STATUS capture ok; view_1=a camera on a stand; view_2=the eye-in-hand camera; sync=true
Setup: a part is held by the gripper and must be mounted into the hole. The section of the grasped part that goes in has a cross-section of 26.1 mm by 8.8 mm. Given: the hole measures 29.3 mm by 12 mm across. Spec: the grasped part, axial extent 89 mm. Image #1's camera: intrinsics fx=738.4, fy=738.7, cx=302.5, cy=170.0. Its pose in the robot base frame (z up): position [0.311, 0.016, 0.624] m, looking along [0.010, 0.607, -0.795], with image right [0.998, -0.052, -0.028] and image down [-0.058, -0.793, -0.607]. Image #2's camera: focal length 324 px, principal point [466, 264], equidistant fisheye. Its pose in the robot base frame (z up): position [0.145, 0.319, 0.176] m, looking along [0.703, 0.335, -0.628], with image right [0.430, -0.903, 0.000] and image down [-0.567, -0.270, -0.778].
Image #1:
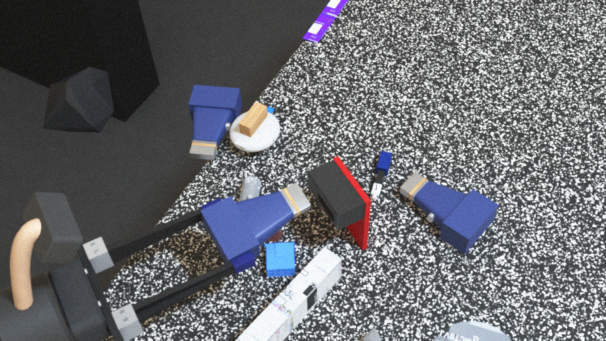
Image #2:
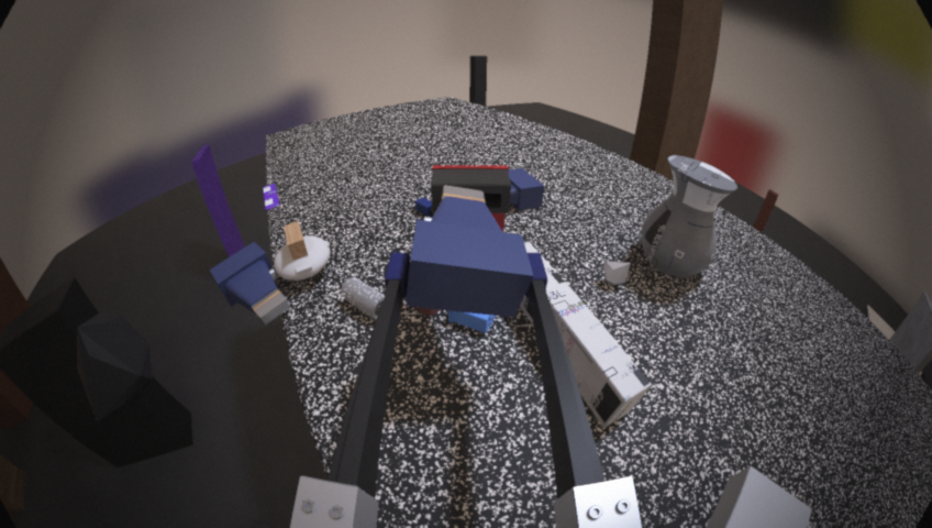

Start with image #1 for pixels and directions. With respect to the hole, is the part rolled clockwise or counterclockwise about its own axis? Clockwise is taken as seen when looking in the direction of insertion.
clockwise
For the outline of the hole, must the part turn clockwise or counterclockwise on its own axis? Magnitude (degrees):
counterclockwise, 11 degrees
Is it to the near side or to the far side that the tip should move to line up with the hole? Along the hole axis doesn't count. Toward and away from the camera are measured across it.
far side
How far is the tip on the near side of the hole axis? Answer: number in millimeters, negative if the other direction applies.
4.4
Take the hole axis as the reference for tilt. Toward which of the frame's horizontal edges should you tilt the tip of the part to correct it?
Toward the bottom edge
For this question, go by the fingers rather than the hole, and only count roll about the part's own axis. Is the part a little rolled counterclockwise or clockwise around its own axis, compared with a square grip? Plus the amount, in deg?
clockwise, 11 degrees
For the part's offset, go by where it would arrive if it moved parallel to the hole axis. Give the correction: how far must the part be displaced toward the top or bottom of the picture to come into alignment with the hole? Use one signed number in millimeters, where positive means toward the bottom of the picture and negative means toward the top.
+18.2 mm
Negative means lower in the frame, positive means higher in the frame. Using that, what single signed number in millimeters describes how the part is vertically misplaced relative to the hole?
+18.2 mm
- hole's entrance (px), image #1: [325, 207]
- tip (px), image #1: [303, 195]
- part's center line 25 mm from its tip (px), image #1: [279, 207]
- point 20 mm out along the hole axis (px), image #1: [306, 216]
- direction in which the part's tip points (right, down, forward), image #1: [0.86, -0.43, 0.27]
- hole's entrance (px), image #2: [481, 200]
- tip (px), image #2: [462, 193]
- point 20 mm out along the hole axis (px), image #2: [482, 214]
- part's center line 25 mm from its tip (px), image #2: [463, 213]
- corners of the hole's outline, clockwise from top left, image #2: [460, 193], [502, 193], [501, 208], [460, 207]
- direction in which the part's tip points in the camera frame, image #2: [-0.03, -0.65, 0.76]
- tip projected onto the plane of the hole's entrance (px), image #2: [462, 183]
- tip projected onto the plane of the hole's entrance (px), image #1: [318, 188]
